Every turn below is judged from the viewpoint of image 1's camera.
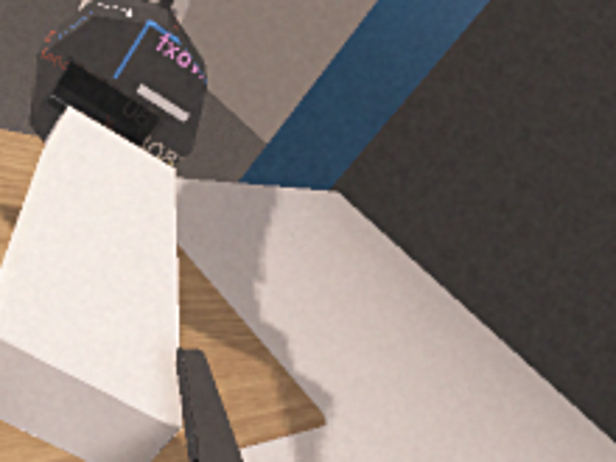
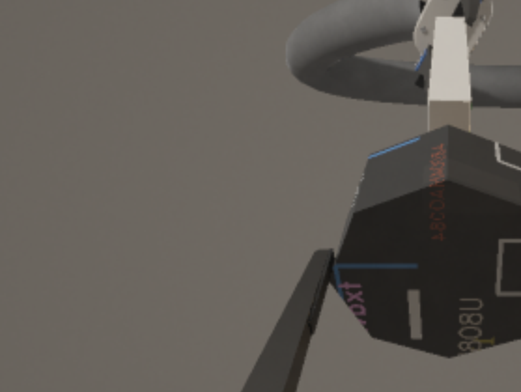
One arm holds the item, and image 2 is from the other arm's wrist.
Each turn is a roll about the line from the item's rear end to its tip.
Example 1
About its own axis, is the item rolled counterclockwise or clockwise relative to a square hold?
Clockwise

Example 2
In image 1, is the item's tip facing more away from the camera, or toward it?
Away
